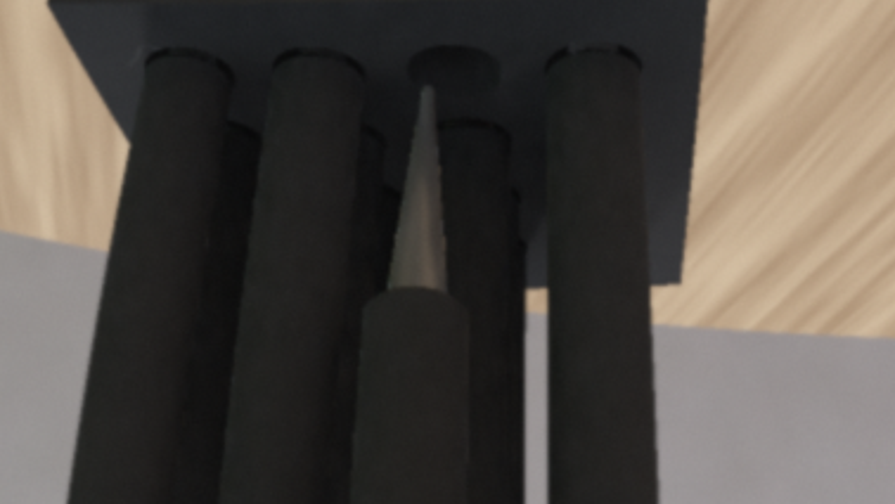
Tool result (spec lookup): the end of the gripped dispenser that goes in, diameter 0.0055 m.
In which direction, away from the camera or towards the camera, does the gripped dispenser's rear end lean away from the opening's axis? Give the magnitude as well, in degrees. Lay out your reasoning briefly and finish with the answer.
If it were straight, the gripped dispenser would be seen about 58° from end-on
It's seen about 51° from end-on
Its rear end leans 58 - 51 = 7° towards the camera, so its leading end points away from the camera
=> 7° towards
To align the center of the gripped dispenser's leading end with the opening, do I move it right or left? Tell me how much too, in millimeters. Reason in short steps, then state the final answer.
Leading end at x=428, y=89, opening at x=454, y=71
Gap along the axis ≈ 1.5 mm
Pushed straight in, it lands at x=429, y=76
Its miss has a component of 25.3 px left
Scale that way ≈ 10.06 px/mm
Offset = 25.3 / 10.06 = 2.5 mm
=> 2.5 mm right
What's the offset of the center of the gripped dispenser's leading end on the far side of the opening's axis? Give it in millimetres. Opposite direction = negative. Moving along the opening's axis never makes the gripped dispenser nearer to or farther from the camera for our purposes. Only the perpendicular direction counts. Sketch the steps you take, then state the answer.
Leading end at x=428, y=89, opening at x=454, y=71
Gap along the axis ≈ 1.5 mm
Pushed straight in, it lands at x=429, y=76
Its miss has a component of 6.7 px away from the camera
Scale that way ≈ 5.4 px/mm
Offset = 6.7 / 5.4 = 1.2 mm
=> 1.2
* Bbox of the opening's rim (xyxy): [406, 44, 503, 97]
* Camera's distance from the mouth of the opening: 12.7 cm
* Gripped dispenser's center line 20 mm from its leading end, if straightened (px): x=417, y=273
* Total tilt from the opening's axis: 7°
